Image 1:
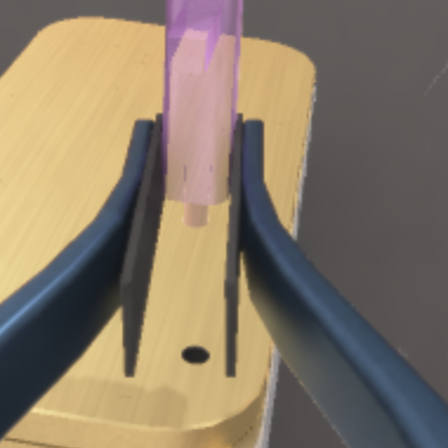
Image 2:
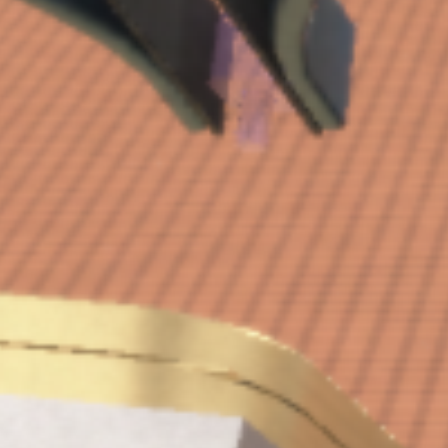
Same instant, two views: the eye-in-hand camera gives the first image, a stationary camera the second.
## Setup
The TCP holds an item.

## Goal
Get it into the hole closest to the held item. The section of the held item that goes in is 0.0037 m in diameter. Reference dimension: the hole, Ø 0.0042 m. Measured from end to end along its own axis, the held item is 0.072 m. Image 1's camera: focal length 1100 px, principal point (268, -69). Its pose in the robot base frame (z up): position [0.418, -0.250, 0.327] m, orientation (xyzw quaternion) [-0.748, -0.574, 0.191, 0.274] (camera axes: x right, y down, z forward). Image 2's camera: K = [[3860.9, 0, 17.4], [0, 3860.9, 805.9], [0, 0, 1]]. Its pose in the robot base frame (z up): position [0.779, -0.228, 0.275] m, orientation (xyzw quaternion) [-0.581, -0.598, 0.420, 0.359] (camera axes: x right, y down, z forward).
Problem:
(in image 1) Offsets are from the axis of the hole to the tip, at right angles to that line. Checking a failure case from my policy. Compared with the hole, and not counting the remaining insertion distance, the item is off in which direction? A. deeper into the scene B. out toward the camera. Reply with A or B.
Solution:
B
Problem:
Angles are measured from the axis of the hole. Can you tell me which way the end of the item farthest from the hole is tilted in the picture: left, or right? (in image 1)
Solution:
Left
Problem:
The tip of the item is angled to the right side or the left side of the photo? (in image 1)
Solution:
It is angled to the right side.
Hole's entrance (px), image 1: (195, 355)
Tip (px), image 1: (195, 221)
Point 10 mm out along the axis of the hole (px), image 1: (201, 300)
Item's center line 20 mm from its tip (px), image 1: (200, 99)
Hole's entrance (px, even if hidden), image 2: (224, 358)
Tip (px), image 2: (250, 147)
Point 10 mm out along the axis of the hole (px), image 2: (243, 273)
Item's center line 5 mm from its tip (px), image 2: (257, 105)
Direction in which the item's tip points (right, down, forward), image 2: [-0.17, 0.97, -0.15]
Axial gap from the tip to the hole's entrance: 2.44 cm
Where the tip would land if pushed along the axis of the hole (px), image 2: (204, 352)
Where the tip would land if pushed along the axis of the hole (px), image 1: (181, 359)
